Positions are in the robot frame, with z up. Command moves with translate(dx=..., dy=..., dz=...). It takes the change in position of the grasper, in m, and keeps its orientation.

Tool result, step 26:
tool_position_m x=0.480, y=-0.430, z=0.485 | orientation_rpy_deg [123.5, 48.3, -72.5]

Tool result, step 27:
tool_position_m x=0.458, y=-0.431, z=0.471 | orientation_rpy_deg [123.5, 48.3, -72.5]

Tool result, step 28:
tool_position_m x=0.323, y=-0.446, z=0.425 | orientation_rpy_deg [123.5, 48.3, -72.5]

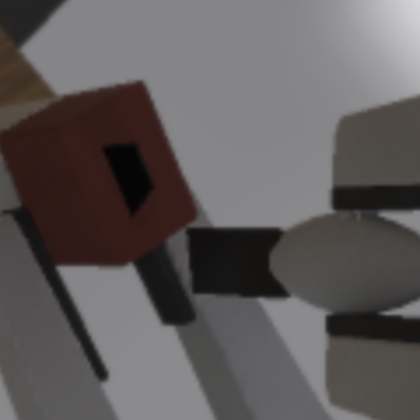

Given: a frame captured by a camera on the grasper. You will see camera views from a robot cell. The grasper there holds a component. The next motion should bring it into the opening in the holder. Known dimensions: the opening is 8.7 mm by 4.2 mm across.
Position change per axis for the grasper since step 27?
x=-0.135, y=-0.015, z=-0.046
